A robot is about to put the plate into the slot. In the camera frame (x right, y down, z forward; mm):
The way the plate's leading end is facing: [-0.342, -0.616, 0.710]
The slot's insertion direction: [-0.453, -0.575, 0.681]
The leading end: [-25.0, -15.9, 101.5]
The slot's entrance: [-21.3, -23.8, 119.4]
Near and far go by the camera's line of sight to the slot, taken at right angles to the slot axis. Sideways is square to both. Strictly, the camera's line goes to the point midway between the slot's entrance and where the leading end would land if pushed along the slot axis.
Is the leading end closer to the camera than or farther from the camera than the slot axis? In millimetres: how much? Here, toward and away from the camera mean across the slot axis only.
Closer, 9.6 mm
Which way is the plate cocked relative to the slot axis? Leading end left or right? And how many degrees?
Right, 7 degrees
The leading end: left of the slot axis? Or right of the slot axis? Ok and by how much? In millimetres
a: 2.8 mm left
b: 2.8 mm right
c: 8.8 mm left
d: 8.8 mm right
c
